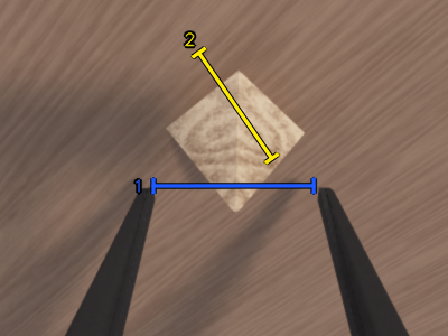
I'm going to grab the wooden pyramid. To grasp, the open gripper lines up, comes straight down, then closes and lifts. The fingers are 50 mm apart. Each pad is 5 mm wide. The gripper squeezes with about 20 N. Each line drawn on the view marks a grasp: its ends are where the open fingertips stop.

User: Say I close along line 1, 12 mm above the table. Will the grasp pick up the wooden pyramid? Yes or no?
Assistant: No
